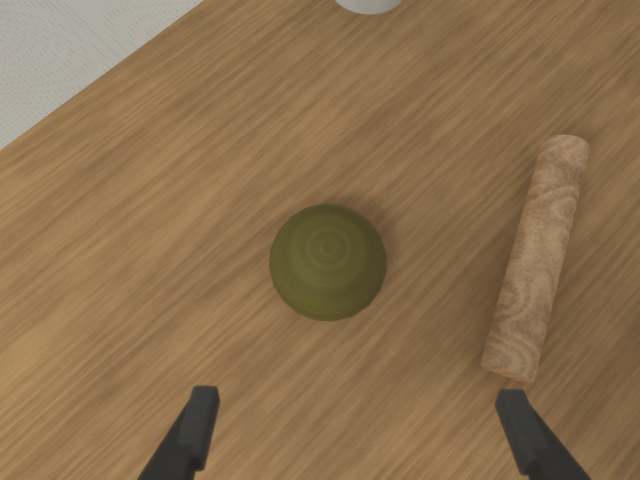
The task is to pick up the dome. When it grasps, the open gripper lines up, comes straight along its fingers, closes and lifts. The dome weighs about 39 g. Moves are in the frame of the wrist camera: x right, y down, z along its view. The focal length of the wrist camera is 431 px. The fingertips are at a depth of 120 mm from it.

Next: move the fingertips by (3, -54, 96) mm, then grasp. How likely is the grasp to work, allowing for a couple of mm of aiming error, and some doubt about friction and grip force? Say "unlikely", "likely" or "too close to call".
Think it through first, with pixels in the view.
Open fingertips: (270, 217) and (424, 218)
Their height above the table: 21 mm
Way in: clear.
The fingers overlap it by 18 mm from their tips.
They meet a corner or a slope.
That's too steep for friction to hold.
Answer: unlikely
